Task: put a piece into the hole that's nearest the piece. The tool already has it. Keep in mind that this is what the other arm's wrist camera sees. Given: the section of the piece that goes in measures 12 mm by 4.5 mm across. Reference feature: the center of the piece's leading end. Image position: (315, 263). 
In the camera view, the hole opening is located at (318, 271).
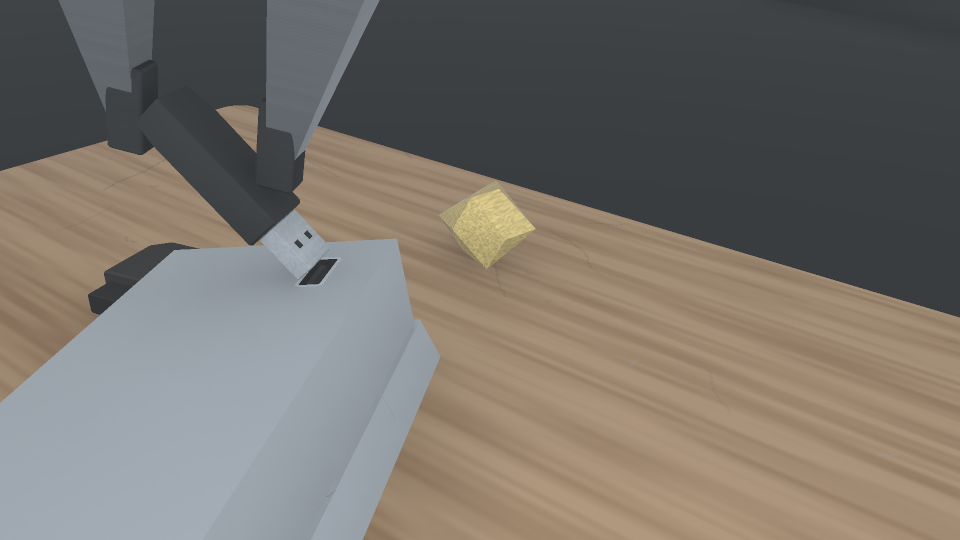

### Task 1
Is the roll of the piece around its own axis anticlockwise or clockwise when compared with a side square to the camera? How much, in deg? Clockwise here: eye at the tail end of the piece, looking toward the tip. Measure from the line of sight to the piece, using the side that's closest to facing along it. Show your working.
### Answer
Across its tip, its midline runs from (308, 269) to (321, 258)
Square to the camera, that would run from (307, 270) to (322, 256)
So it's rolled about 34° clockwise
Answer: Clockwise, 34 deg
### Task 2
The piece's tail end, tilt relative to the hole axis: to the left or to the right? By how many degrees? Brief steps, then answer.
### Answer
Tip at (315, 263)
30 mm back along its center line: (218, 162)
If it were straight, that would be at (282, 134)
The difference has a component of 70.8 px to the left
At about 4.84 px/mm, that's 70.8 / 4.84 = 14.6 mm
Its tail end leans asin(14.6 / 30) = 29° that way, so its tip points to the right
Answer: Left, 29 deg
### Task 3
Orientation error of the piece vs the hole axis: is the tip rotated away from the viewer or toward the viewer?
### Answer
Toward
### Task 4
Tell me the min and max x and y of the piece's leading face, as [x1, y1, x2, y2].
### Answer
[297, 247, 331, 280]
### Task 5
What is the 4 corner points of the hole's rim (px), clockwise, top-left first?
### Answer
(318, 259), (338, 258), (319, 284), (297, 285)
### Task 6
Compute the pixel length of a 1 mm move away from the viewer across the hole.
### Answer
1.8
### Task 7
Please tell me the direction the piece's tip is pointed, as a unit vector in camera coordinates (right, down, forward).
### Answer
[0.66, 0.73, 0.18]
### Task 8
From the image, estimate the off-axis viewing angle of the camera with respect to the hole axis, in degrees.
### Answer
66 deg
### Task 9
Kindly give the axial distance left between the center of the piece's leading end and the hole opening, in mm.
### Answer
2.4 mm
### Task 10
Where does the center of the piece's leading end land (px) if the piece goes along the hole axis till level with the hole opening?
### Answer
(317, 273)
